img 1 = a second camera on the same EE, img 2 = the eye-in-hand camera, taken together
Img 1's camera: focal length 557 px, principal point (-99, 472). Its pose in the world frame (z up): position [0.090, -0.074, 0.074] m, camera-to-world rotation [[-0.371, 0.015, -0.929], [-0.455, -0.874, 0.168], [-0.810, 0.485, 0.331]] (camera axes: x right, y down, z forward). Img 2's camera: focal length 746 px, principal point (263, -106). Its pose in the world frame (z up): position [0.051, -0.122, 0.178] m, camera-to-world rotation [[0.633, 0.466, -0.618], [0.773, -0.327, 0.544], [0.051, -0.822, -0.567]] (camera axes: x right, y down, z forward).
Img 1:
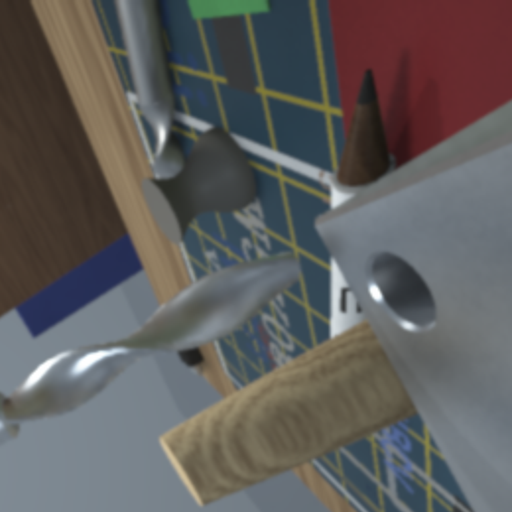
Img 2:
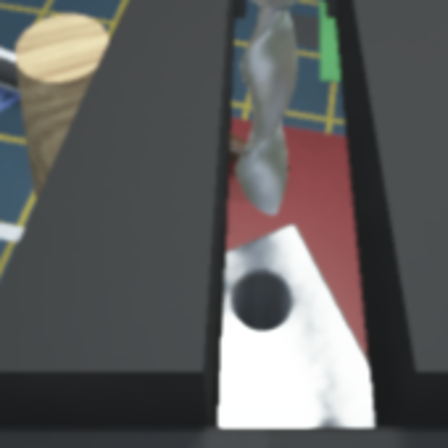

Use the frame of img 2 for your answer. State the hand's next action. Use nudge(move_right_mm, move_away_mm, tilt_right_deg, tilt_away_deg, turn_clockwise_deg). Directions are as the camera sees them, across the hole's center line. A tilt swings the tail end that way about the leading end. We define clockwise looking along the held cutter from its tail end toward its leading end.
nudge(2.3, -19.9, 1, -7, 0)

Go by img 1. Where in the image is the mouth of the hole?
(398, 292)

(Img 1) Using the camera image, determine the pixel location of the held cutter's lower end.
(291, 267)

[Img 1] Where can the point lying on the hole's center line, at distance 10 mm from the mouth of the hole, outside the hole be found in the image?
(317, 335)

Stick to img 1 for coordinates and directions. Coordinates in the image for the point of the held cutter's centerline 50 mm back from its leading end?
(14, 408)

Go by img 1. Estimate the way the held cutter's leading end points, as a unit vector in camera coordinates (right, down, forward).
[0.80, -0.41, -0.43]

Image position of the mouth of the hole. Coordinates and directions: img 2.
(261, 299)

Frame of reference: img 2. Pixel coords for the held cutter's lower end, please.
(259, 196)

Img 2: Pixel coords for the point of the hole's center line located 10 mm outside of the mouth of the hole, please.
(264, 271)

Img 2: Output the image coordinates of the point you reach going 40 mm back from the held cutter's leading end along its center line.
(270, 44)

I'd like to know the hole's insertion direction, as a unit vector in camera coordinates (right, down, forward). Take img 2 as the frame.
[-0.05, 0.82, 0.57]

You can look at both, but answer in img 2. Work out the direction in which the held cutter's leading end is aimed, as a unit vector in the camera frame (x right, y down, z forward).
[-0.05, 0.89, 0.46]

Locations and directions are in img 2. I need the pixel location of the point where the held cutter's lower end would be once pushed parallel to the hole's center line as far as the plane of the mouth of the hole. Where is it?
(258, 203)

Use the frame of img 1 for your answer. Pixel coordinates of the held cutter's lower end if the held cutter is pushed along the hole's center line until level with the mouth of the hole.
(307, 258)

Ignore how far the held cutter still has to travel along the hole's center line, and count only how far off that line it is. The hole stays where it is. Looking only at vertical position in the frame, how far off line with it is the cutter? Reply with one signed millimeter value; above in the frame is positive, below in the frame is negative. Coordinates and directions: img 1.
+11 mm

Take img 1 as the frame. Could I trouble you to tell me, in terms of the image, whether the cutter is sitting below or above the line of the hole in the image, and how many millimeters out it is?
Above, 11 mm

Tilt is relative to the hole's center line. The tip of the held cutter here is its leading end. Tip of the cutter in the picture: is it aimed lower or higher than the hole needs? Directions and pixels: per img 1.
lower

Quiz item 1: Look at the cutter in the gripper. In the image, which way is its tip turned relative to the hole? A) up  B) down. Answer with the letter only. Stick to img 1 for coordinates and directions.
B
